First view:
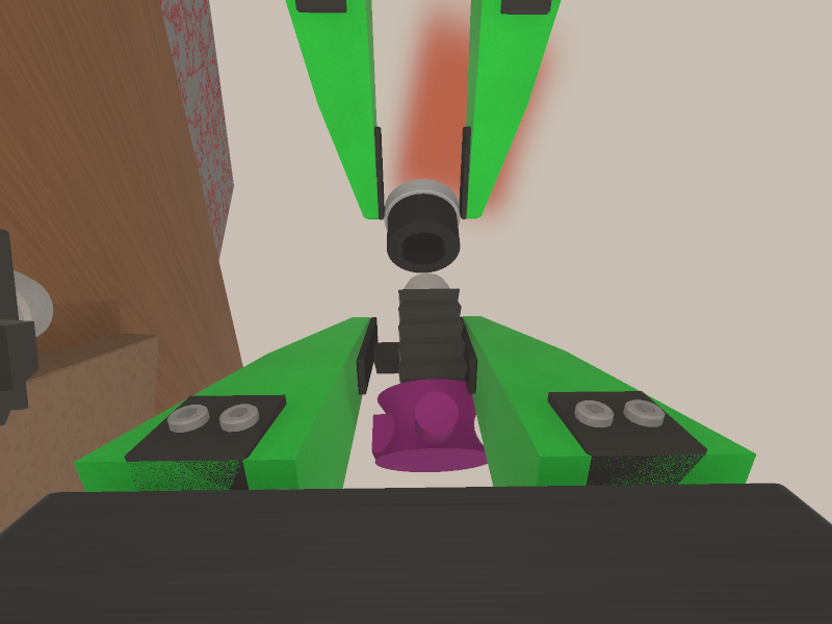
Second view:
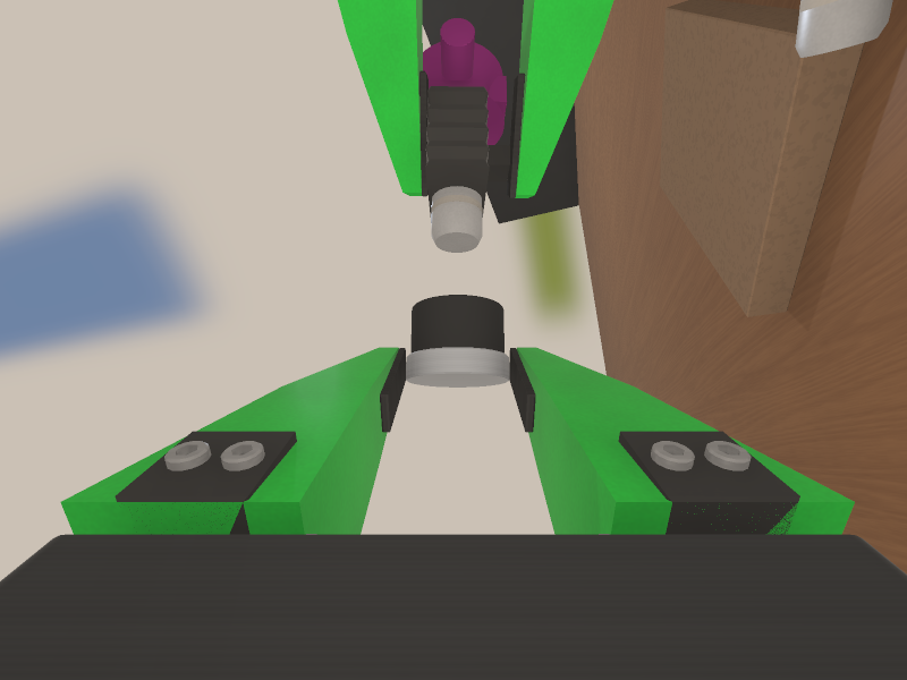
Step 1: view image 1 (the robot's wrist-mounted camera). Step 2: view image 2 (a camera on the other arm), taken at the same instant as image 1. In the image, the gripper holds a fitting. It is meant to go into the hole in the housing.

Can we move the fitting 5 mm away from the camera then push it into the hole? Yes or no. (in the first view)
Yes. It's already straight, so go ahead.
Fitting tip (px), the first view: (426, 285)
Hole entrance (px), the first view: (423, 250)
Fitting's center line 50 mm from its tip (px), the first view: (431, 405)
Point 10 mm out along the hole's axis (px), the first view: (424, 267)
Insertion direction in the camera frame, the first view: [-0.03, -0.86, 0.52]
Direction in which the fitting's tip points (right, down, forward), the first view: [-0.03, -0.86, 0.52]
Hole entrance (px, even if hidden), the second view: (457, 310)
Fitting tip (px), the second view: (456, 243)
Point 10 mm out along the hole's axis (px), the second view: (457, 283)
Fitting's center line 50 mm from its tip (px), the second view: (456, 123)
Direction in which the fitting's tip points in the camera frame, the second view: [0.00, 0.98, -0.20]
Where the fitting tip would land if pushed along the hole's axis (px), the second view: (456, 305)
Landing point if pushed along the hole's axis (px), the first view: (424, 242)
